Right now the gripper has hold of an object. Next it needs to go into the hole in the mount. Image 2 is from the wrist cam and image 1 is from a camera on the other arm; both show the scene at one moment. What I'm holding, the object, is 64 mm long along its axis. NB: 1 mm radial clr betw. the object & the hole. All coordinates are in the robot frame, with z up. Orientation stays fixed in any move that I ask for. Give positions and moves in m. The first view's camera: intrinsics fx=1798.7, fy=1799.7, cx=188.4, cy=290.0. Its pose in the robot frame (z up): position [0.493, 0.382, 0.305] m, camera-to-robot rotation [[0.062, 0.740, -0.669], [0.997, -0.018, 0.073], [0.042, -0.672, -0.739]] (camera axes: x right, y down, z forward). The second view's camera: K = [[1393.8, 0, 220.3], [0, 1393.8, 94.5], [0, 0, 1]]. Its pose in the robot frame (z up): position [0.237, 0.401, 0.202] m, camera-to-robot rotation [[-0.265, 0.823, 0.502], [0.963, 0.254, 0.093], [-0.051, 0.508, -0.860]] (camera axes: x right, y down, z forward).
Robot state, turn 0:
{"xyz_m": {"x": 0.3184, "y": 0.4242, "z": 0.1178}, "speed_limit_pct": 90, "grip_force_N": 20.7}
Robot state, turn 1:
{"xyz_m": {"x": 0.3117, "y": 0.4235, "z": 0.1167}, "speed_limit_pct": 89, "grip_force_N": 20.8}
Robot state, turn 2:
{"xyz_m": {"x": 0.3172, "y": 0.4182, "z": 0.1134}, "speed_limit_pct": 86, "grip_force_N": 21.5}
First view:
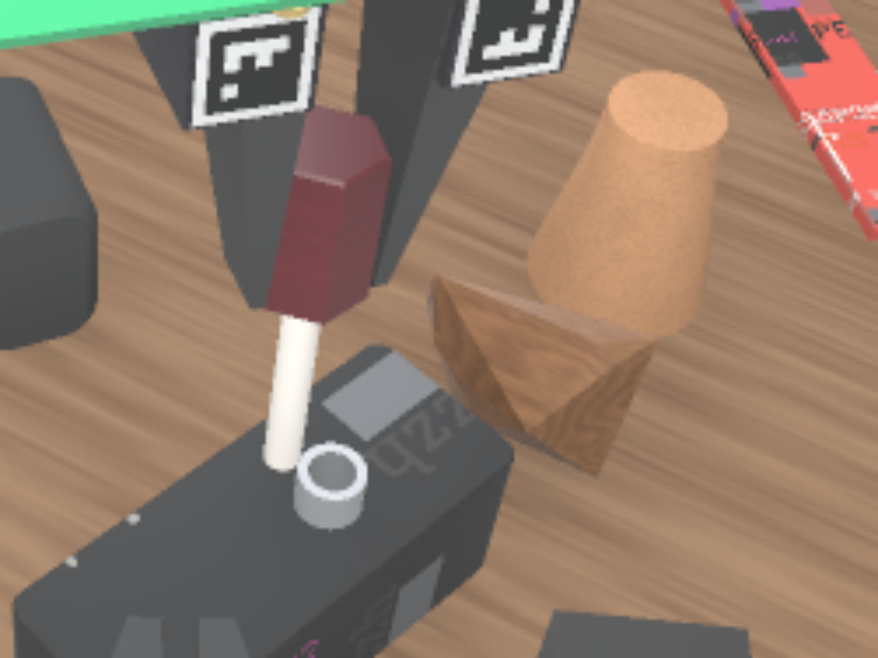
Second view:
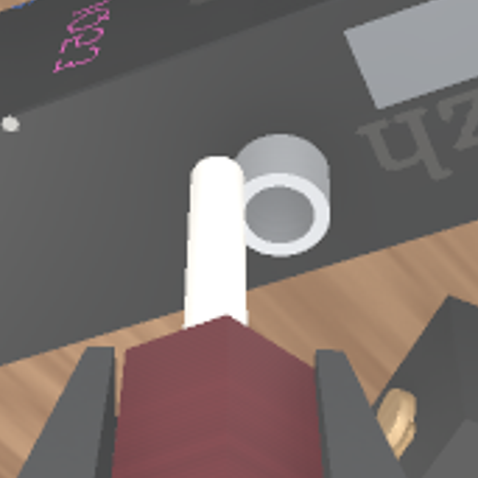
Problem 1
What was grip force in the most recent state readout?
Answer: 21.5 N

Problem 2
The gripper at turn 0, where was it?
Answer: {"x": 0.3184, "y": 0.4242, "z": 0.1178}
